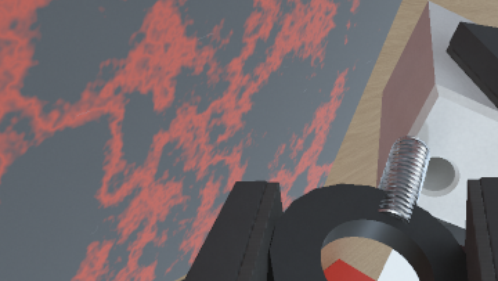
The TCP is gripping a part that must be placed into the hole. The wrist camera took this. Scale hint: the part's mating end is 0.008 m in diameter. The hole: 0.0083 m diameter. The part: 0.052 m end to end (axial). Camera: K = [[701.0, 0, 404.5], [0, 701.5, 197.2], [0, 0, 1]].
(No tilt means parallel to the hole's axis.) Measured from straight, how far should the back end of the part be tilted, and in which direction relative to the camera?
7.3°, toward the camera
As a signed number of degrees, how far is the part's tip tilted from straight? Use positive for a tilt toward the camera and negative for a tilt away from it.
+7.3°
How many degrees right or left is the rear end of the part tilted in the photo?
11.1° left.
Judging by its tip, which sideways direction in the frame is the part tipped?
Right
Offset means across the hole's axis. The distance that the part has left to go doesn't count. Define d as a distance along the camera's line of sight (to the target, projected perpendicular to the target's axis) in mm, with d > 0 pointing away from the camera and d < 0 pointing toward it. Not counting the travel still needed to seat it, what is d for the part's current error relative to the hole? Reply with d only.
-6.9
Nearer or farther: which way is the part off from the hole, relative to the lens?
Nearer
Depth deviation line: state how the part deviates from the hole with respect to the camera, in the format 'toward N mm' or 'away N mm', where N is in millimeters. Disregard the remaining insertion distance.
toward 6.9 mm
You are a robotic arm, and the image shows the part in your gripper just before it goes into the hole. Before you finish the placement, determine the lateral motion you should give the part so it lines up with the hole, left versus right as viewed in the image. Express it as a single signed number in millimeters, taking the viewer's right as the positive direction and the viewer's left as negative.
+4.7 mm
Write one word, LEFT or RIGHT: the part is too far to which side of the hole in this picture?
LEFT
